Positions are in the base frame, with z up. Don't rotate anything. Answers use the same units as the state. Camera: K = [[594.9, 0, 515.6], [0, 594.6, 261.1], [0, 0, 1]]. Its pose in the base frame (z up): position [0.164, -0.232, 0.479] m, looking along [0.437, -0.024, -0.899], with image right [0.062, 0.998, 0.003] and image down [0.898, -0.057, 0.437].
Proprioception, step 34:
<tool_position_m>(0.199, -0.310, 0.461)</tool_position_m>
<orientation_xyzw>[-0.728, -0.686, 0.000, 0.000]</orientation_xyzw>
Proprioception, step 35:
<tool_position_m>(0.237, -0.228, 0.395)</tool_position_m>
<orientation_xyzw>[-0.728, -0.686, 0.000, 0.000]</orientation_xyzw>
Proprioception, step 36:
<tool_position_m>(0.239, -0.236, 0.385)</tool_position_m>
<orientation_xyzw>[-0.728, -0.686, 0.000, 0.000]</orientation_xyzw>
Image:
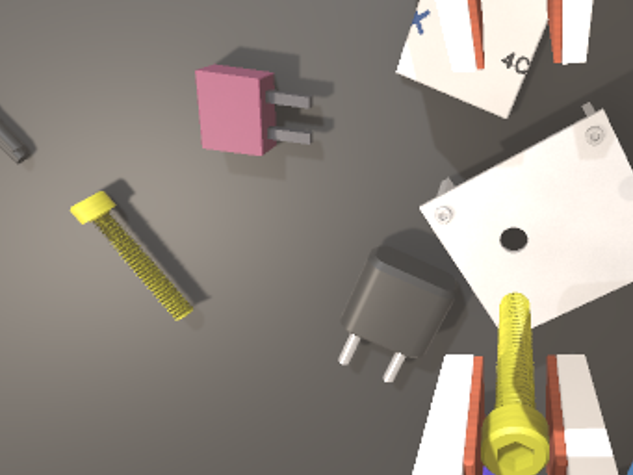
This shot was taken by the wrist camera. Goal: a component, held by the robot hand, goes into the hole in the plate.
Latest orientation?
[-0.728, -0.686, 0.000, 0.000]

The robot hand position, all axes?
(0.239, -0.236, 0.385)

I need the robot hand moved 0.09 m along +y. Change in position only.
(0.000, 0.090, 0.000)

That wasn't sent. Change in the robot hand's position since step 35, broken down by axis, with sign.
(0.002, -0.008, -0.010)
